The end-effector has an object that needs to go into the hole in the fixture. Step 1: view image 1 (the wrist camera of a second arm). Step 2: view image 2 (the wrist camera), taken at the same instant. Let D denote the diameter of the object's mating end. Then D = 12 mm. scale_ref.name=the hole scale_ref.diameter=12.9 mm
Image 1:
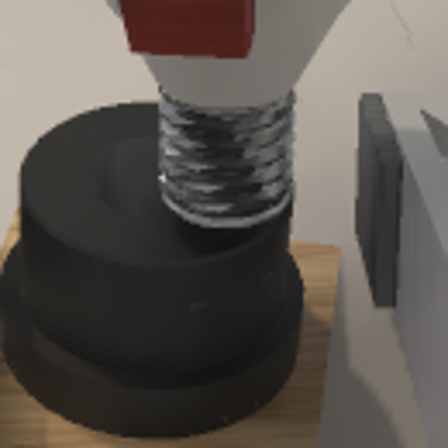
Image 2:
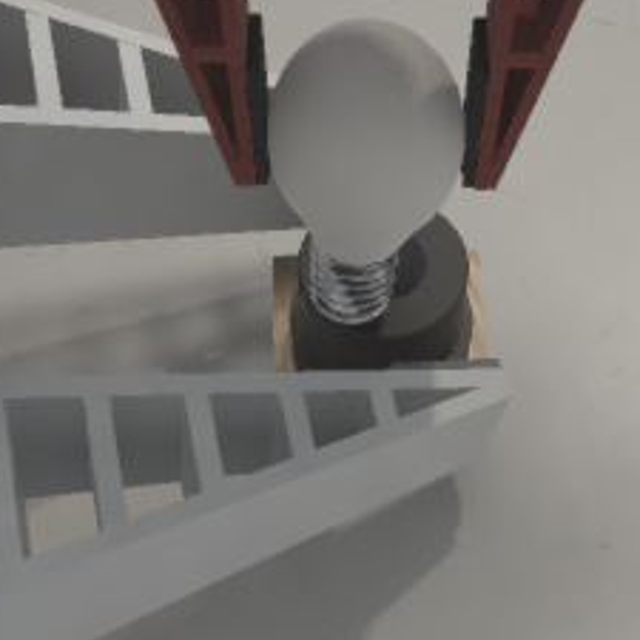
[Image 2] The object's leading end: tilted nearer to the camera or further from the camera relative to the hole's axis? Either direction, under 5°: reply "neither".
neither
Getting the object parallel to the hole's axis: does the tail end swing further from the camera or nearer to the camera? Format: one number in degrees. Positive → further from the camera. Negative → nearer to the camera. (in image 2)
-4
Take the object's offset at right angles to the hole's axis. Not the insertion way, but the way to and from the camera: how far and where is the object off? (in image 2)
7.3 mm too close to the camera
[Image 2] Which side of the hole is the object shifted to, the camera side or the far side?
The camera side, 7.3 mm.
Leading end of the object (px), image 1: (226, 195)
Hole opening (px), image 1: (156, 175)
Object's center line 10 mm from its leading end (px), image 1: (226, 96)
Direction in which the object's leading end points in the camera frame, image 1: [0.03, 0.87, 0.49]
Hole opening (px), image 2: (383, 263)
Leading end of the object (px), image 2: (350, 293)
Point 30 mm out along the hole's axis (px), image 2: (389, 94)
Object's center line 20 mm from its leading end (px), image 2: (361, 180)
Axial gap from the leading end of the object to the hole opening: 2.7 mm
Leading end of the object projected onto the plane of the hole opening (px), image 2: (350, 305)
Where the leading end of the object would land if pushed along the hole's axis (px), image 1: (224, 219)
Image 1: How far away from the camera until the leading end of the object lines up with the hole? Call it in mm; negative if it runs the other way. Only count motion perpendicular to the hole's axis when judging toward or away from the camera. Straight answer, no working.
6.0
